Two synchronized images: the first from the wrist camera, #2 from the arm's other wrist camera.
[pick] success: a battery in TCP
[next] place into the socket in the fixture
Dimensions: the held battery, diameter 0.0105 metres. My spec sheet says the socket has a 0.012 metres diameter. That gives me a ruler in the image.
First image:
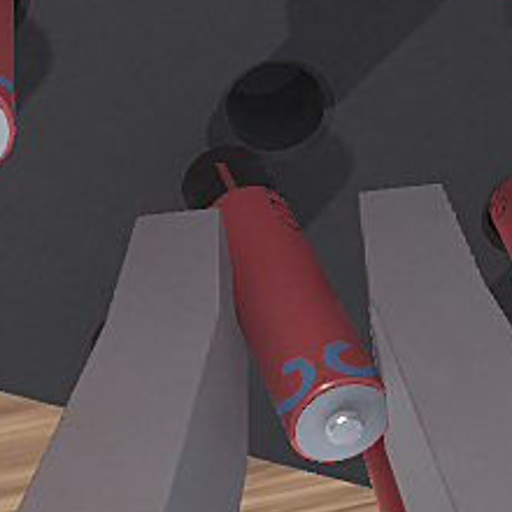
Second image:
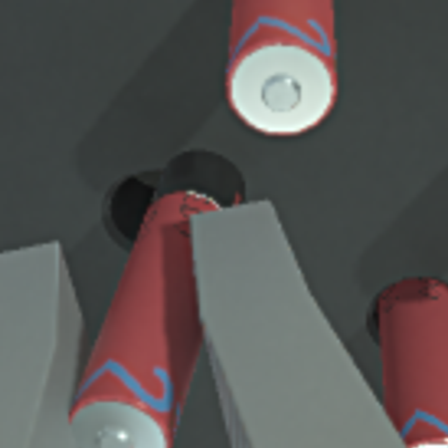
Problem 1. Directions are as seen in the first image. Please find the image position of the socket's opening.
[276, 112]
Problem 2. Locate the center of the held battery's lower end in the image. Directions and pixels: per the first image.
[224, 182]
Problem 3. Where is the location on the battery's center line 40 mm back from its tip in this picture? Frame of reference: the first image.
[329, 396]
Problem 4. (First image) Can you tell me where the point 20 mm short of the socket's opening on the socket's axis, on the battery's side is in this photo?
[304, 205]
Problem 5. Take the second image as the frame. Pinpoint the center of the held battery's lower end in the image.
[204, 185]
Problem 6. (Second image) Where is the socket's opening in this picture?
[155, 215]
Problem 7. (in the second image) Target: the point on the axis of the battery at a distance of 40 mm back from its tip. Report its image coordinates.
[127, 409]
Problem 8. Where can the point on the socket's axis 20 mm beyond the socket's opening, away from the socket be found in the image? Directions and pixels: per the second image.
[141, 314]
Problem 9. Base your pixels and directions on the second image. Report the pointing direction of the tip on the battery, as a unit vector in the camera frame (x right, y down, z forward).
[0.19, -0.63, 0.75]
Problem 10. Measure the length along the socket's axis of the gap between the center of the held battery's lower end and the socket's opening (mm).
3.7 mm
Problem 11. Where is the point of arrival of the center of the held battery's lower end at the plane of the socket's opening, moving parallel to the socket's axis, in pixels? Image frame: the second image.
[205, 168]
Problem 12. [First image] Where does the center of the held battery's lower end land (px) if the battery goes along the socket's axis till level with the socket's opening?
[220, 165]
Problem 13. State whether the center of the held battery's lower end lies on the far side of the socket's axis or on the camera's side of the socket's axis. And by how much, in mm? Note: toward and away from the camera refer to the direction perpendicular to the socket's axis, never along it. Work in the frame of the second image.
Camera's side, 7.9 mm
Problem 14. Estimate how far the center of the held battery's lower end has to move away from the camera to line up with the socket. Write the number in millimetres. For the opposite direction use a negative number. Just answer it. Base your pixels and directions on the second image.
7.9
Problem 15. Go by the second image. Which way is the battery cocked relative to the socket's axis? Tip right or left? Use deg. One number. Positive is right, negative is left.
8
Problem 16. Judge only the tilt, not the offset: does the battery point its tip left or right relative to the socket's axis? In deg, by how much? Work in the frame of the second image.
Right, 8°
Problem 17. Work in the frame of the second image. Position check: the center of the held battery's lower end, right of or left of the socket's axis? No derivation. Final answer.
Right
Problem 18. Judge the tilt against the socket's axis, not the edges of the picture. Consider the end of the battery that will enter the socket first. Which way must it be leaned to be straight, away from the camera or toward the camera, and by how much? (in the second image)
Away from the camera, 2°
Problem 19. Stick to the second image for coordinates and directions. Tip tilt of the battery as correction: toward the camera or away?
As correction, the tip should be tilted 2° away from the camera.
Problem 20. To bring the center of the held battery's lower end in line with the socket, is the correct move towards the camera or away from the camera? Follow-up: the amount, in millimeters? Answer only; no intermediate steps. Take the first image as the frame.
Towards, 5.3 mm
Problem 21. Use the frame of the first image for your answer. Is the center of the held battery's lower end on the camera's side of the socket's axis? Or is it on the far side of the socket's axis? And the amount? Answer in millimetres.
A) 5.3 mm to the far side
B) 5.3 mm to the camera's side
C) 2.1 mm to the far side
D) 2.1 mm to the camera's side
A
